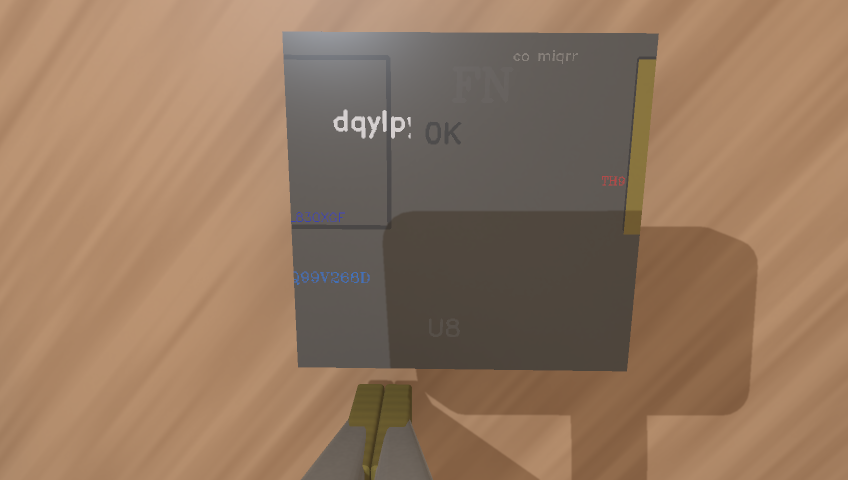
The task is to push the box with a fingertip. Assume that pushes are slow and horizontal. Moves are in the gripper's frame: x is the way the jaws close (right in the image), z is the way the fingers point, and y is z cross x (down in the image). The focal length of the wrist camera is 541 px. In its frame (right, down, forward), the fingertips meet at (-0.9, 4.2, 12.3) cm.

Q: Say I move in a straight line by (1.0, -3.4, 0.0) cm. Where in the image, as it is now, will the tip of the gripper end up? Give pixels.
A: (431, 280)

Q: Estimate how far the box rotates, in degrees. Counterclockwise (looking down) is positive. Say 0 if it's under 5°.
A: 0
